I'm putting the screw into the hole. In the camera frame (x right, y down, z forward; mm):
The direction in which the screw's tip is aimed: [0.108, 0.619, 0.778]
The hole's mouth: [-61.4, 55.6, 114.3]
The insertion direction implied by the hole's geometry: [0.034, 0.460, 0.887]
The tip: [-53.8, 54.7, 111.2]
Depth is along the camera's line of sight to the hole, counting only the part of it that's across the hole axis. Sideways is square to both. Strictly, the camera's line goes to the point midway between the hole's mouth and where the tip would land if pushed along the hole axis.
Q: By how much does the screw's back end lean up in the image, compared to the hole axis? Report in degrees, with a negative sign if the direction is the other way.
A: +11

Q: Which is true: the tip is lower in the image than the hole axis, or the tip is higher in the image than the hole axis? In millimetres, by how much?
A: 0 mm

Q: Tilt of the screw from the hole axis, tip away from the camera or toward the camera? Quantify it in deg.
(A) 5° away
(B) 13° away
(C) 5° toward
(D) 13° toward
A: C

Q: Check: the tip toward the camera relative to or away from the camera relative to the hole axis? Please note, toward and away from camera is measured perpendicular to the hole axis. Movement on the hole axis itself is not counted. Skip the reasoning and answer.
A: Toward
